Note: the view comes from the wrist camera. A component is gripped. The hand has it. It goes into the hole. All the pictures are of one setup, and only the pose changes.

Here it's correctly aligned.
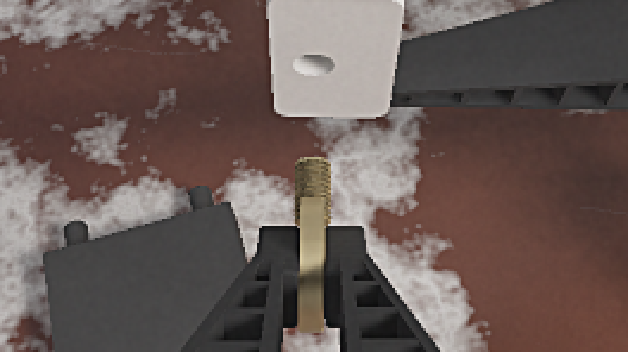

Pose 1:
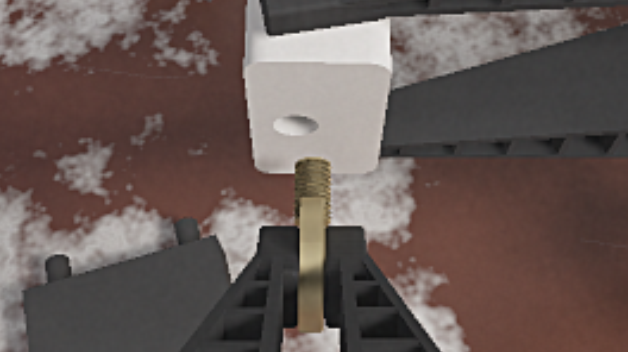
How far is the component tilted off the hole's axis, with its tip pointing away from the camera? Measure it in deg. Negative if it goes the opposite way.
0

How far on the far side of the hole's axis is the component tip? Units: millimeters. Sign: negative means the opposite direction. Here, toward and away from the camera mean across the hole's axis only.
+4.4

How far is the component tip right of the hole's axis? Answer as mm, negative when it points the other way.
+2.8
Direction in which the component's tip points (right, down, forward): [-0.04, -0.90, 0.43]

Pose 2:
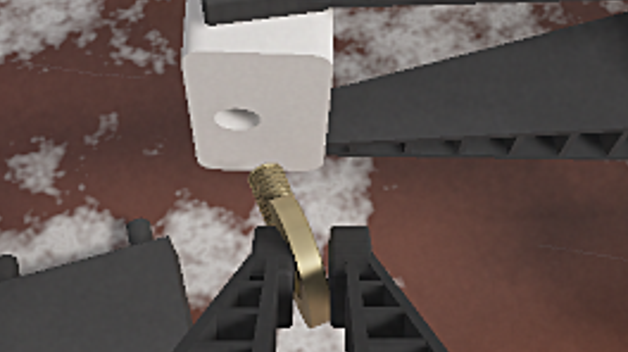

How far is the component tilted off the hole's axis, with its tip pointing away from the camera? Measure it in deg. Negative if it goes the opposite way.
+10

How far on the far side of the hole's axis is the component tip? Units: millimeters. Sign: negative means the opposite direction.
+8.8

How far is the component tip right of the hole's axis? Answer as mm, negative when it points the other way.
+4.6
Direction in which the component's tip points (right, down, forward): [-0.40, -0.78, 0.49]

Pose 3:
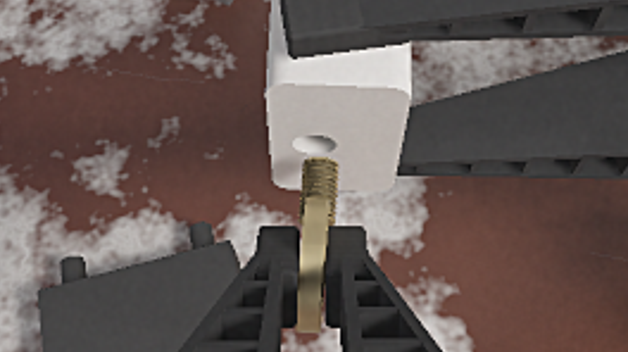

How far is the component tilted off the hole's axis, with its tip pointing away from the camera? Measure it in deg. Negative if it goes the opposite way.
-1

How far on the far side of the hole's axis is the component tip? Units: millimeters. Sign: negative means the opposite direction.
+1.6

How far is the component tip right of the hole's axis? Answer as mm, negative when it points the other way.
+1.1
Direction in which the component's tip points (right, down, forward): [0.03, -0.91, 0.41]

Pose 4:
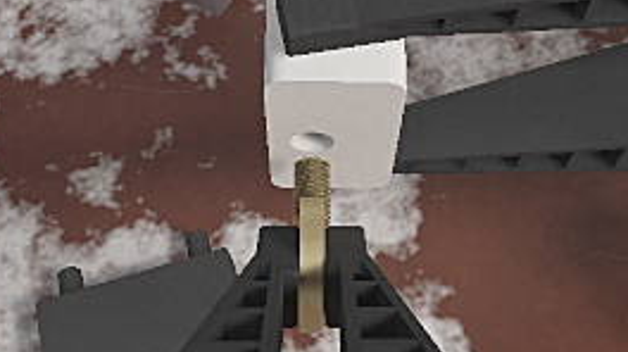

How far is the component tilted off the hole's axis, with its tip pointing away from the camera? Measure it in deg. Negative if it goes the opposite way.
0

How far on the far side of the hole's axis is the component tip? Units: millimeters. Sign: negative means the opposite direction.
-0.1

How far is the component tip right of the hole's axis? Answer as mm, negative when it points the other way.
0.0
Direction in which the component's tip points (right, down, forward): [-0.05, -0.89, 0.44]

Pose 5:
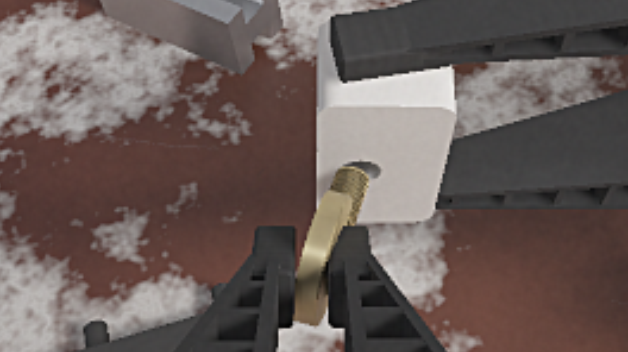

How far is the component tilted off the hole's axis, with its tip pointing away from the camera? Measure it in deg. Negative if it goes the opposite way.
+13

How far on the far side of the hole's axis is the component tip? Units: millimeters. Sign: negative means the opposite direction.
0.0

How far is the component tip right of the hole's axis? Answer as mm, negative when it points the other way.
-1.2
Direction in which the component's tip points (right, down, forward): [0.22, -0.70, 0.68]
